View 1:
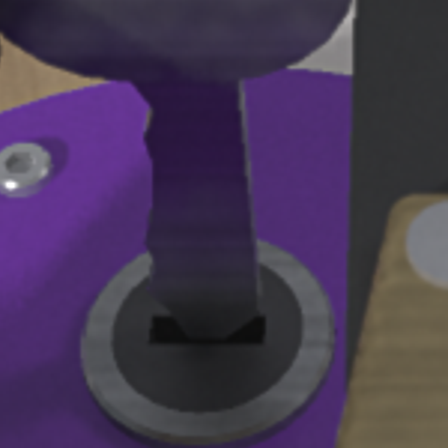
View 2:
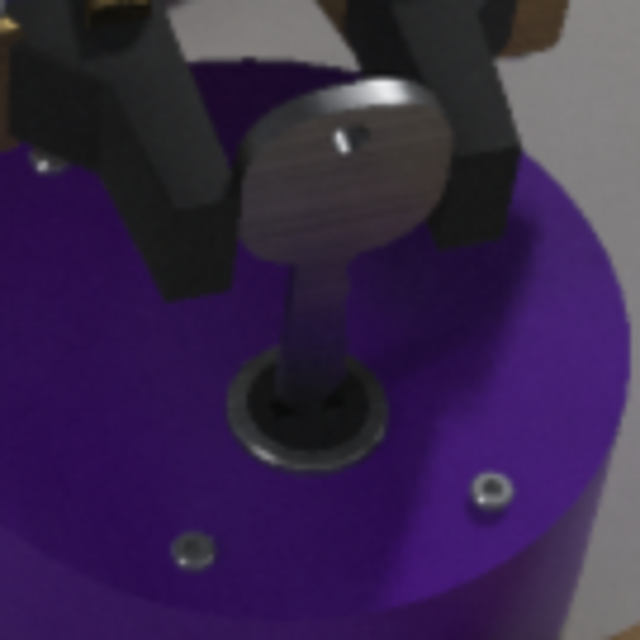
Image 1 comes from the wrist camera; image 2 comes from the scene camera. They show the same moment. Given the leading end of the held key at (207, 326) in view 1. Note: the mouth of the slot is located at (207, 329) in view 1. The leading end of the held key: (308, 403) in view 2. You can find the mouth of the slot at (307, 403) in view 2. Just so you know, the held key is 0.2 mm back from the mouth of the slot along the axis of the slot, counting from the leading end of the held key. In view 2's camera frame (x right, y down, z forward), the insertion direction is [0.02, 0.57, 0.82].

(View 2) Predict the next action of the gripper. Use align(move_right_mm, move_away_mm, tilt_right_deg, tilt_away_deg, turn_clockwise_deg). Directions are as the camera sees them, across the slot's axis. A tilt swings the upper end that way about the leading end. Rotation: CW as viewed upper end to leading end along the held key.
align(-0.1, 0.1, 0, 0, 0)
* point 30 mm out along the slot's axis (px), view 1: (170, 30)
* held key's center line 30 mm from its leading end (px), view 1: (171, 28)
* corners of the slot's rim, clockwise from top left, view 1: (152, 315), (266, 314), (264, 345), (147, 345)
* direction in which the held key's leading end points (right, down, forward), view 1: [0.01, 0.77, 0.64]
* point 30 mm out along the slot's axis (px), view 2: (333, 227)
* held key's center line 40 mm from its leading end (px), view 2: (341, 162)
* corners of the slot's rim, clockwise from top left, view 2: (269, 401), (339, 387), (346, 405), (276, 419)
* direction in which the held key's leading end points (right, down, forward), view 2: [0.02, 0.58, 0.82]
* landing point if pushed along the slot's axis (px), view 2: (308, 404)
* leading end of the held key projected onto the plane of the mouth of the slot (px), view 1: (208, 328)
